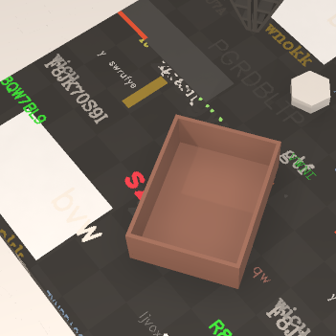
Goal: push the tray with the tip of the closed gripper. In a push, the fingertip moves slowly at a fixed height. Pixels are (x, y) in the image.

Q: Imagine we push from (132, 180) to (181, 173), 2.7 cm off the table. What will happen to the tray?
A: It slides, and turns clockwise by about 15° (seen from above).
